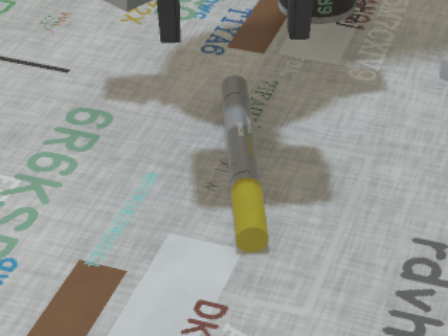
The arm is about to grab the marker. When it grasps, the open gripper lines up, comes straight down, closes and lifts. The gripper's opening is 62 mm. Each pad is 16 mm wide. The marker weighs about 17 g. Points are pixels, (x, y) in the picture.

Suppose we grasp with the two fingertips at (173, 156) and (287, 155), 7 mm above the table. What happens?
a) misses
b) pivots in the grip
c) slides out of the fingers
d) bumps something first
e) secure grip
e
